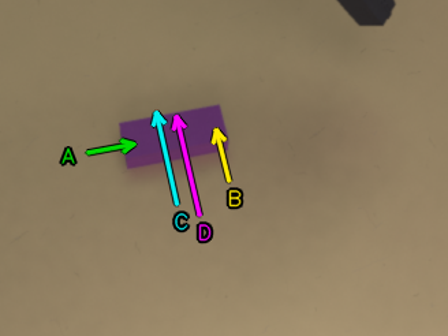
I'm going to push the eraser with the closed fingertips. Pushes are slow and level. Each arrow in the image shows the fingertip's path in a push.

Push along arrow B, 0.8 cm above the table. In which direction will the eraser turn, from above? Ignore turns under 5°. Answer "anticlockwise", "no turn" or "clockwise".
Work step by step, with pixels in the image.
The push goes from (229, 180) to (216, 130).
In the image, it goes mostly up.
The center of mass is at (173, 136).
The push's line passes right of the center of mass.
Pushing up, right of the center of mass, turns it counterclockwise.
Answer: anticlockwise
